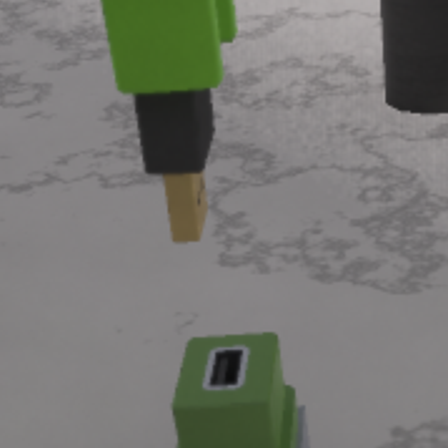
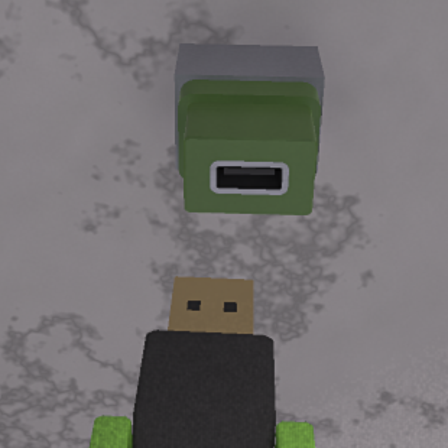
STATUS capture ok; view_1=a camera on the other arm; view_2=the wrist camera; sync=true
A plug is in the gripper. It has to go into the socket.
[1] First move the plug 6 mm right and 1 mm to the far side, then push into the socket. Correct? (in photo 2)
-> Not yet. Swing the plug's back end 2° to the near side, pivoting on its tip. Then make that move, and guide it straight in.
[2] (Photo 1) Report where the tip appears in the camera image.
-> [190, 226]
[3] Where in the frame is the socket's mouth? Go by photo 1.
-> [226, 367]
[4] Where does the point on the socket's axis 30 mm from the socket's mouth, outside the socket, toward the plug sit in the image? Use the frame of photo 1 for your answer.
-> [201, 210]
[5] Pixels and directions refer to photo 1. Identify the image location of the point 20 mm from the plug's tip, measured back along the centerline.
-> [174, 101]
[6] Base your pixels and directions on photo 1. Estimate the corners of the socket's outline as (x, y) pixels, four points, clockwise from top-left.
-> [216, 351], [243, 349], [237, 385], [208, 387]
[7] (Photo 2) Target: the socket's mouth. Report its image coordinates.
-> [249, 177]
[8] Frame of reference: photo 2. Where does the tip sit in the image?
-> [213, 287]
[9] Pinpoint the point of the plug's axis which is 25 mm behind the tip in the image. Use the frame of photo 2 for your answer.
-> [203, 444]
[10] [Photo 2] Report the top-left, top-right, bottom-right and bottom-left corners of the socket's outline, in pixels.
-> [216, 165], [283, 167], [281, 189], [215, 188]
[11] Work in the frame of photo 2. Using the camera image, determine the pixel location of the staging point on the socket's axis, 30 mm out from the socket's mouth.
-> [252, 294]
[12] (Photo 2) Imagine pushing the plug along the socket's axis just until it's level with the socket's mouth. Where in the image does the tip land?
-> [218, 172]
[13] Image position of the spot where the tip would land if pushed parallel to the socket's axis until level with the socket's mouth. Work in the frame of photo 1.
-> [217, 385]
